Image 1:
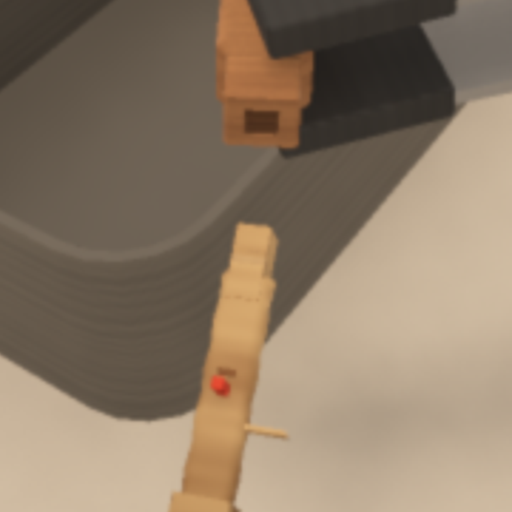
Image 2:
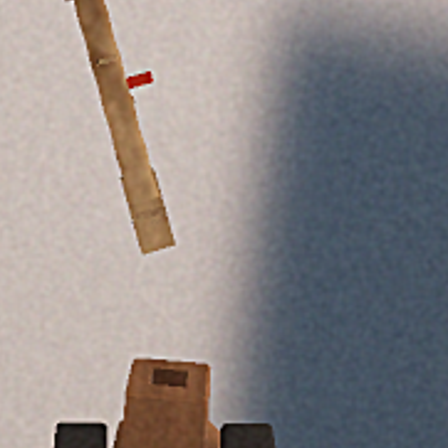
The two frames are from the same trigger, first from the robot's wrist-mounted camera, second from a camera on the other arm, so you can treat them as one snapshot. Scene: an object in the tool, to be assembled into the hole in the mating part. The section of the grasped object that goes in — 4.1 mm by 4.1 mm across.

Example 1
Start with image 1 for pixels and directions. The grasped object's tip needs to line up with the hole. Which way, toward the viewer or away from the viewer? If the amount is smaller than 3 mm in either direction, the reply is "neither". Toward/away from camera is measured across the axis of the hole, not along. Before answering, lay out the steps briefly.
Image 1: tip at [258, 231], hole at [261, 122]
Image 2: tip at [157, 247], hole at [169, 376]
Let g be the gap along the axis, d the offset away from image 1's camera, and s the offset to the right in image 1
s ≈ 0.3 mm
In image 1 it looks 13.0 mm out along the axis: 0.73 g + 0.68 d = 13.0
In image 2 it looks -2.0 mm across the axis (right is positive): -1.0 d - 0.07 s = -2.0
Solving: g = 16.0 mm, d = 2.0 mm
Answer: neither
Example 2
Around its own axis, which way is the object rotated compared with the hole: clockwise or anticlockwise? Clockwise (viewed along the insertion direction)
Anticlockwise
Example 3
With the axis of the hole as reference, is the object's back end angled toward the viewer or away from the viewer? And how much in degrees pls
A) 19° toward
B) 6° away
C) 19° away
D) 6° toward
C
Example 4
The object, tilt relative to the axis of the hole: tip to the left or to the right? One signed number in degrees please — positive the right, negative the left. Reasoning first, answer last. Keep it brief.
Tip at [258, 231]
30 mm back along its center line: [209, 487]
If it were straight, that would be at [247, 461]
The difference has a component of 37.2 px to the left
At about 9.42 px/mm, that's 37.2 / 9.42 = 3.9 mm
Its back end leans asin(3.9 / 30) = 7° that way, so its tip points to the right
Answer: 7
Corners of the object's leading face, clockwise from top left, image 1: [238, 223], [271, 226], [277, 239], [245, 235]
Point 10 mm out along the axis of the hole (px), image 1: [258, 182]
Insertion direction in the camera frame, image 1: [0.10, -0.68, 0.73]
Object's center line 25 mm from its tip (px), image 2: [101, 45]
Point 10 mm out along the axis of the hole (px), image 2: [172, 296]
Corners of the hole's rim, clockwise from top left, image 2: [152, 367], [188, 370], [186, 387], [149, 383]
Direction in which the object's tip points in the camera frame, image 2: [0.27, 0.96, -0.09]
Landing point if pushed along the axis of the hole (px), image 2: [152, 376]
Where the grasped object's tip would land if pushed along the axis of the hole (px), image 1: [262, 133]
